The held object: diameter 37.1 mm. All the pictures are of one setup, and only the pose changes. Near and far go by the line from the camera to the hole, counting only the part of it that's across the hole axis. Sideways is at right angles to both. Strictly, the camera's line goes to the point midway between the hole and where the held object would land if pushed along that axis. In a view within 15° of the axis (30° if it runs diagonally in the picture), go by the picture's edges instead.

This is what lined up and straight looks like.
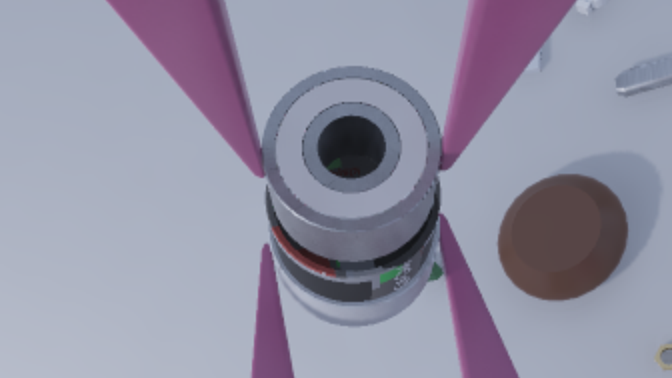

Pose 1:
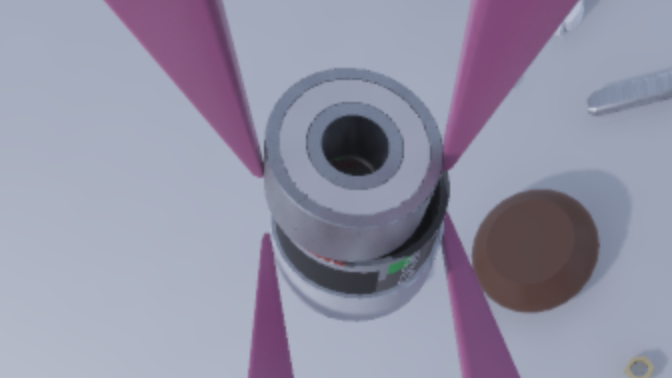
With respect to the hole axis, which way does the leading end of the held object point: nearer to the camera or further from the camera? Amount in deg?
2 degrees nearer
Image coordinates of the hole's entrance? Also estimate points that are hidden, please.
(361, 183)

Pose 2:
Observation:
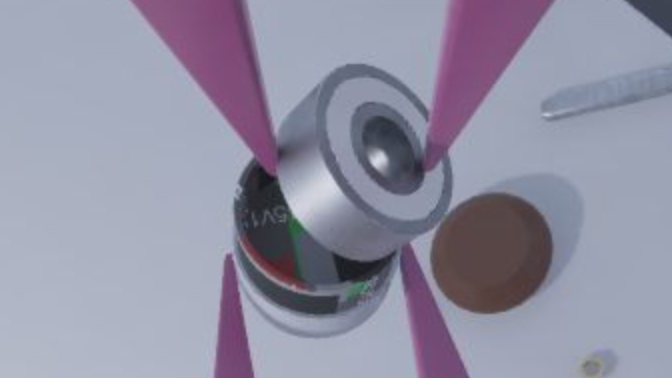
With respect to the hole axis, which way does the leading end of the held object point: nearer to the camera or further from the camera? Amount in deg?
8 degrees nearer
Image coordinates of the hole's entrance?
(321, 209)

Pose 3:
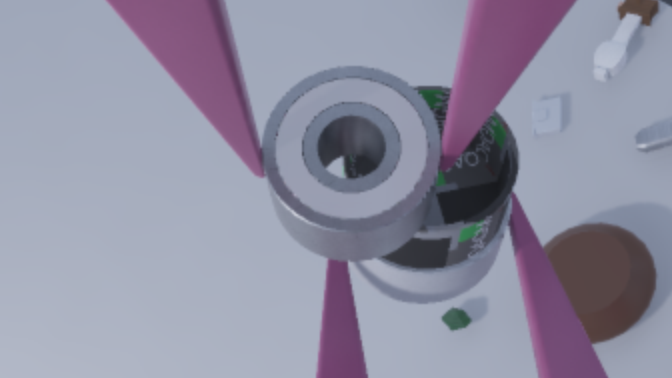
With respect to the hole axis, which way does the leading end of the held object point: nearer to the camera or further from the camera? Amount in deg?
8 degrees further
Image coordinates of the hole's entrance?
(430, 155)

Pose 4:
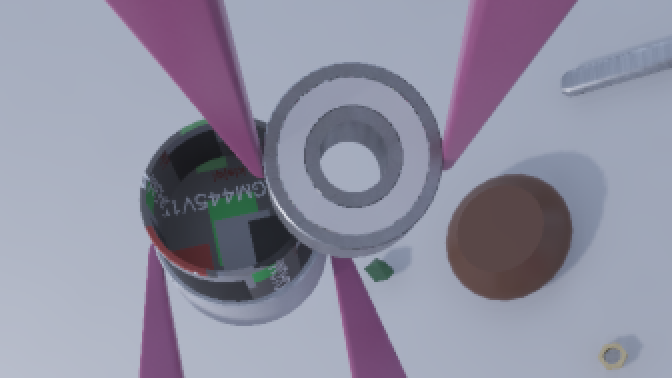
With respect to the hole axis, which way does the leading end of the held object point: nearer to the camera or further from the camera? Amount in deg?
17 degrees further
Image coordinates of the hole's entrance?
(226, 194)

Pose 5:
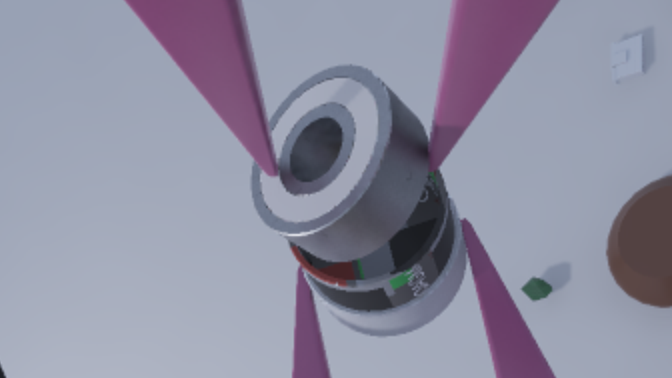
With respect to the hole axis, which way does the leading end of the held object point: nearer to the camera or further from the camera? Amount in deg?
8 degrees nearer
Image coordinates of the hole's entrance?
(363, 208)

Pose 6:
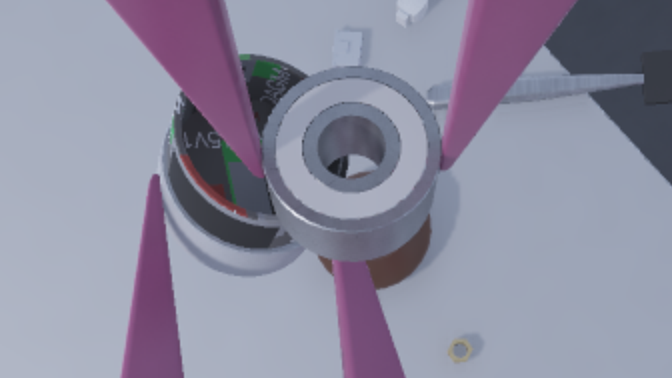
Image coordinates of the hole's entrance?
(265, 136)

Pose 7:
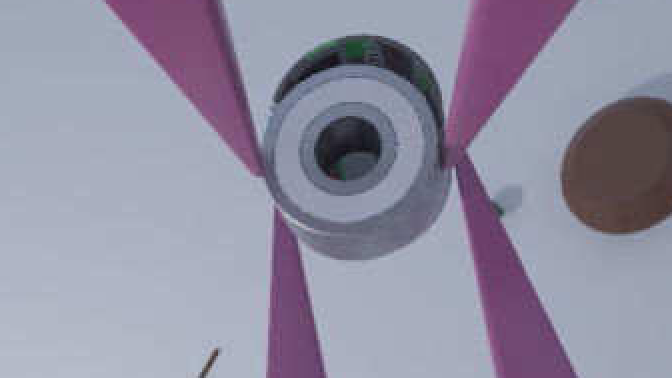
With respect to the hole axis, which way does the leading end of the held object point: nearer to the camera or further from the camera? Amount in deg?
0 degrees
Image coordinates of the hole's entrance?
(353, 116)
